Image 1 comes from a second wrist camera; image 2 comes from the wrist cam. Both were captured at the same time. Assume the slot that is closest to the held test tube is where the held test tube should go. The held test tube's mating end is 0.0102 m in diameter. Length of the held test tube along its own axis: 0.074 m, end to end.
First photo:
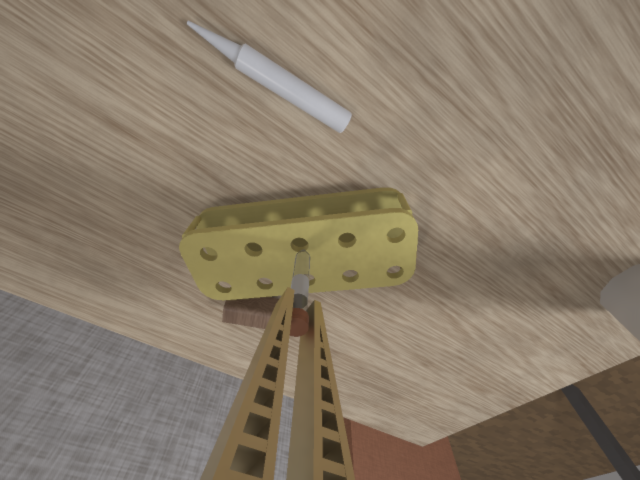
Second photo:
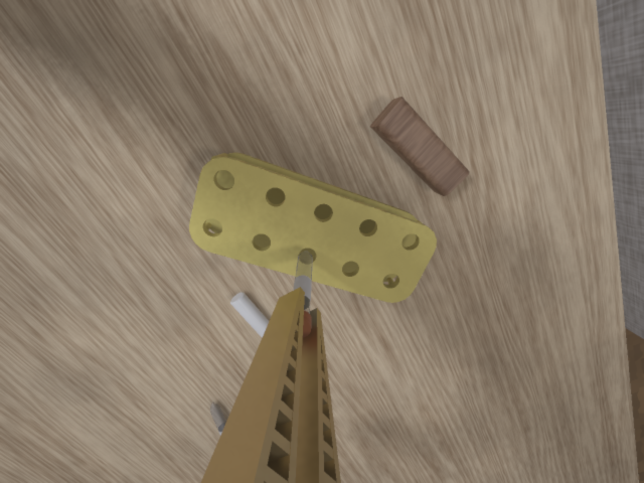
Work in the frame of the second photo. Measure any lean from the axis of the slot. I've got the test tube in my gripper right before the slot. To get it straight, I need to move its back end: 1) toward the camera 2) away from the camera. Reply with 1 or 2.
1
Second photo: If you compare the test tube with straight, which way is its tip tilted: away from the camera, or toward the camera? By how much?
Toward the camera, 5.9 degrees
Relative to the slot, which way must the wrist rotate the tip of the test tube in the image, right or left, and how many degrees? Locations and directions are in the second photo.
Left, 4.3 degrees
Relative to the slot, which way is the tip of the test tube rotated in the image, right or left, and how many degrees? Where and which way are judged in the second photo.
Right, 4.3 degrees
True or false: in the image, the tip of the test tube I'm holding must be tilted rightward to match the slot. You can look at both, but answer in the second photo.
False
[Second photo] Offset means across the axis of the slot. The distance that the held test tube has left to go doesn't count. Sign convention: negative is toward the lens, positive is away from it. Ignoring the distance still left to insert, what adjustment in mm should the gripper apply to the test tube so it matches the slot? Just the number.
4.3
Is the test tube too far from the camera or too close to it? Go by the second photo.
Too close to the camera, by 4.3 mm.
